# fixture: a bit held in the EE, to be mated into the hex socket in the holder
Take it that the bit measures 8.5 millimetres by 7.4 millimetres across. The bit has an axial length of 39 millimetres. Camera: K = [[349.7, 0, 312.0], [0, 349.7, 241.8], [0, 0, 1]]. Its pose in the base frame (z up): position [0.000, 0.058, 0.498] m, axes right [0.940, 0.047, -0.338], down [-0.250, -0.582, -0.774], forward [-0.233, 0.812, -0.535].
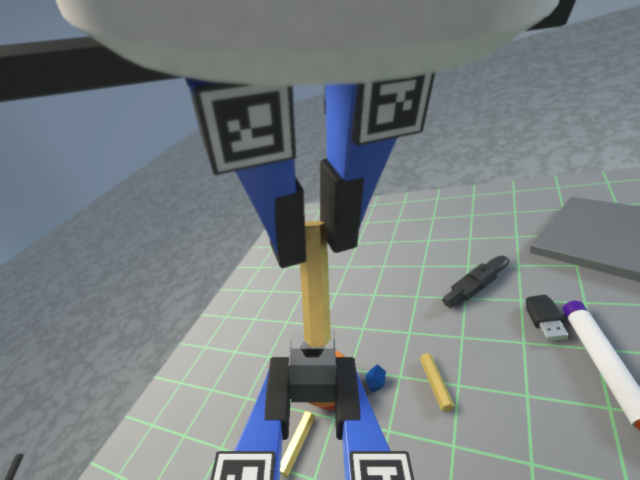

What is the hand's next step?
Tilt the bit's back end 3° to the right and 22° toward the viewer, pivoting on its tip. Move the bit 2 mm to the left and 5 mm away from the viewer. Then push it straight in.
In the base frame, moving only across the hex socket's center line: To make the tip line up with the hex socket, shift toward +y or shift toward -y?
+y
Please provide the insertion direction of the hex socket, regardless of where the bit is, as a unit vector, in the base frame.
[-0.34, 0.04, -0.94]
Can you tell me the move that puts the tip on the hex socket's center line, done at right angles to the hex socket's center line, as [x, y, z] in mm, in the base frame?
[-1.7, 4.9, 0.8]
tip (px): (317, 341)
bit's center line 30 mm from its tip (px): (313, 252)
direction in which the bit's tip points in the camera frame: [0.05, 0.96, 0.27]
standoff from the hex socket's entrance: 10 mm
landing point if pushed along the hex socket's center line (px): (317, 359)
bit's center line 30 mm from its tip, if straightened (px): (318, 272)
